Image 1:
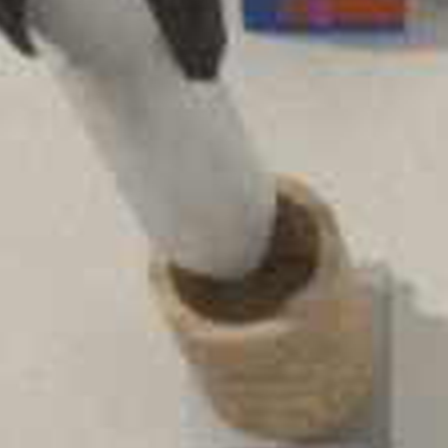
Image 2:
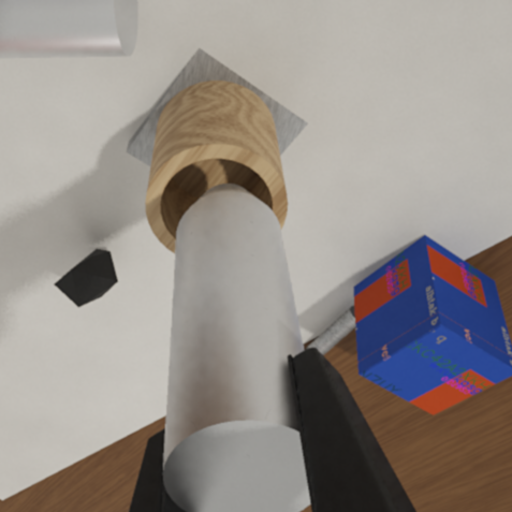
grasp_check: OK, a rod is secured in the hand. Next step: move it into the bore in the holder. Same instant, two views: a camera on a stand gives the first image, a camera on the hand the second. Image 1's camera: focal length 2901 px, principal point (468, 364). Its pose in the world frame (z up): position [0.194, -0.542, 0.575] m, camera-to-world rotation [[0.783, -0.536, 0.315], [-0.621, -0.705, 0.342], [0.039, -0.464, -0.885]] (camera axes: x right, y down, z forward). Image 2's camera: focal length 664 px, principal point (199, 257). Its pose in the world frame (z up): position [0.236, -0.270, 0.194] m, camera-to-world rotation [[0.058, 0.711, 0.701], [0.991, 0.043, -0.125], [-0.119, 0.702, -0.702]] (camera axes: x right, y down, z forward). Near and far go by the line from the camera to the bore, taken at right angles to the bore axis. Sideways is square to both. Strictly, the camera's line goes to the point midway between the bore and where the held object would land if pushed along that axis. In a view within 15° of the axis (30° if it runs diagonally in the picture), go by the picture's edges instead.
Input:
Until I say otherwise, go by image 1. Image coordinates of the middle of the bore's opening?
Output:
(244, 256)
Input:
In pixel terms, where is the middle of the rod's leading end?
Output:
(230, 247)
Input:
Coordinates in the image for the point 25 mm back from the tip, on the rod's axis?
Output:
(198, 187)
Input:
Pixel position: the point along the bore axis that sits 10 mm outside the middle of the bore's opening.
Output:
(234, 232)
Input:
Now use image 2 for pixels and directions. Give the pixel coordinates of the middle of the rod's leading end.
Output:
(226, 207)
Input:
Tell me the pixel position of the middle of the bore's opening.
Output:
(216, 208)
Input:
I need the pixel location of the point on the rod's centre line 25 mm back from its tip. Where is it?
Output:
(229, 256)
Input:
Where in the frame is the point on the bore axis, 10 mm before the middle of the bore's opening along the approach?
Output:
(216, 227)
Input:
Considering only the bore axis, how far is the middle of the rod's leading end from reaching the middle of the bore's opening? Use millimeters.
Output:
1.6 mm
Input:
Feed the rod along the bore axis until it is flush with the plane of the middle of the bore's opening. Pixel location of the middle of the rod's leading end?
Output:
(226, 204)
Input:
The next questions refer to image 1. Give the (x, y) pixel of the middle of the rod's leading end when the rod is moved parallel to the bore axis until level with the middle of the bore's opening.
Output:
(231, 251)
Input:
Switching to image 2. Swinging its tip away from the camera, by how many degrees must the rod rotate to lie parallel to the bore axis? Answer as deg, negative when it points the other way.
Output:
-2
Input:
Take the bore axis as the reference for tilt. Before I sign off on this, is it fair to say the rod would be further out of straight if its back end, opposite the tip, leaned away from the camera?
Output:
No
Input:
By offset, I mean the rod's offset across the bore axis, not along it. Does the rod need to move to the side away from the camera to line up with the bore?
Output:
Yes
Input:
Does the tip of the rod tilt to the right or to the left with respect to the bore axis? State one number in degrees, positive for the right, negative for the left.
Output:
-1
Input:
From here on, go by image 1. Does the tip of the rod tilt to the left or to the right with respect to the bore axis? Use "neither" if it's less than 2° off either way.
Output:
right
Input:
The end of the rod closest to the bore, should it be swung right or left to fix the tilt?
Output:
It should be swung left.
